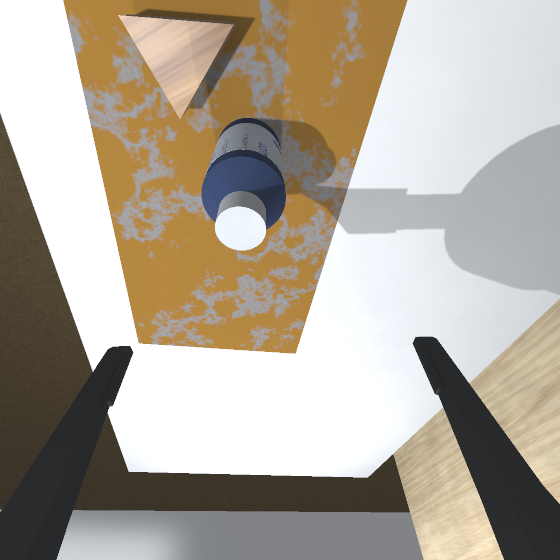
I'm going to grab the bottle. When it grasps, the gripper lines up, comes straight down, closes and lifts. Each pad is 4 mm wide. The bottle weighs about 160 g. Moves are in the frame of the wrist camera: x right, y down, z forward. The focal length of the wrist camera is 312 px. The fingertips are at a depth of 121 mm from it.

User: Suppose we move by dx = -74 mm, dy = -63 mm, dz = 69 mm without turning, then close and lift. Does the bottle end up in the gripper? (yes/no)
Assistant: no

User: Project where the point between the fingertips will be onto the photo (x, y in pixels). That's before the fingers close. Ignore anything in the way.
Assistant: [155, 217]
